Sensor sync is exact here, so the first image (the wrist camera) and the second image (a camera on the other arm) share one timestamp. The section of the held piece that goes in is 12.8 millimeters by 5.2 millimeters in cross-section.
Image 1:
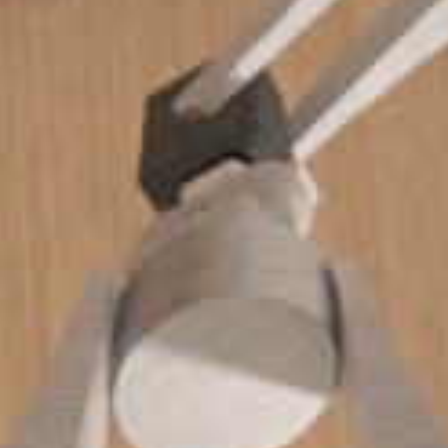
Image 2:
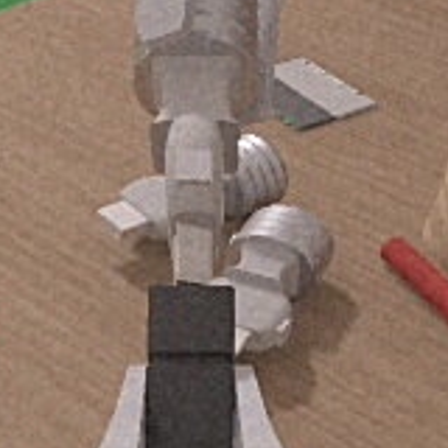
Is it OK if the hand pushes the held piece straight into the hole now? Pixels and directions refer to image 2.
Yes. It's lined up and straight, so push it straight in.
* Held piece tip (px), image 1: (216, 187)
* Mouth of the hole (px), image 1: (217, 180)
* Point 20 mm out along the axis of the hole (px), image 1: (220, 238)
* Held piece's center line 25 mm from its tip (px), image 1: (219, 265)
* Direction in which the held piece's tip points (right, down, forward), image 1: [0.00, -0.43, 0.90]
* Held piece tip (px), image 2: (193, 296)
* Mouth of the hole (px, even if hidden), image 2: (192, 311)
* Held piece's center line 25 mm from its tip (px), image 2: (195, 149)
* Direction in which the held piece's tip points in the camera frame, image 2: [-0.01, 0.94, -0.34]
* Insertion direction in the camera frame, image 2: [-0.01, 0.94, -0.33]
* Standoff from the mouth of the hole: 2.6 mm
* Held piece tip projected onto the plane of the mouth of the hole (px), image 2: (193, 312)
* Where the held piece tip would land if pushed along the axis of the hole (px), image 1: (215, 180)

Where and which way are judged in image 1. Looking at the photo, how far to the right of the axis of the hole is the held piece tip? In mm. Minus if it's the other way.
-0.2

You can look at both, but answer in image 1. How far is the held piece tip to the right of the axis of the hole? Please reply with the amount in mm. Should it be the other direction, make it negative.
-0.2
